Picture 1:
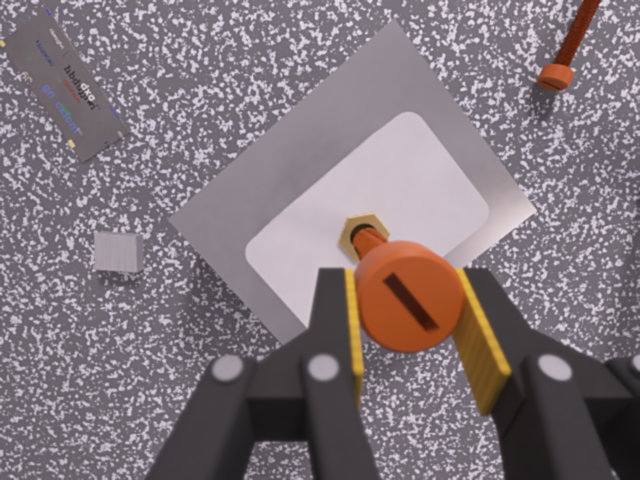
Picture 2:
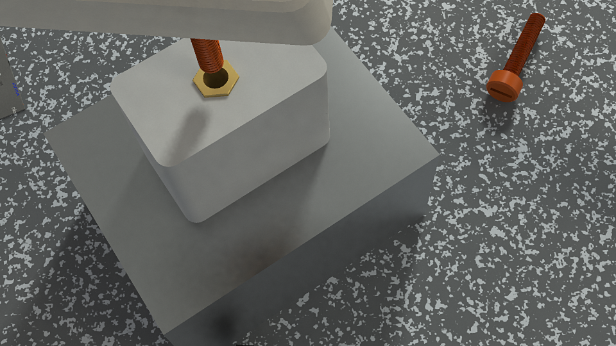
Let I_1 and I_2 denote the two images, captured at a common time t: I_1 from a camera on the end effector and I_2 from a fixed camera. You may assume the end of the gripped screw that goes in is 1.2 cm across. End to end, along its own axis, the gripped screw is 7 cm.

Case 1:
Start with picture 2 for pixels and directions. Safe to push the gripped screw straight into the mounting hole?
Yes. It's lined up and straight, so push it straight in.
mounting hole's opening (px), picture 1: (364, 237)
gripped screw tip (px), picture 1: (368, 242)
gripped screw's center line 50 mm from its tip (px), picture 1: (392, 278)
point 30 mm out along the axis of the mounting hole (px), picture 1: (374, 252)
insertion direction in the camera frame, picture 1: [0.00, -0.17, 0.98]
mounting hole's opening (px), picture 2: (215, 77)
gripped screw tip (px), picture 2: (211, 63)
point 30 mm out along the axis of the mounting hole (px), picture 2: (205, 41)
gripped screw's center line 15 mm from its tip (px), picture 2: (206, 44)
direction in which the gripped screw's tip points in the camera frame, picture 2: [0.05, 0.42, 0.91]
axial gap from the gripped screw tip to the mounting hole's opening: 12.5 mm
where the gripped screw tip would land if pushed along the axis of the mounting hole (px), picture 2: (215, 77)
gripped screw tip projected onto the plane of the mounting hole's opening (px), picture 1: (364, 237)
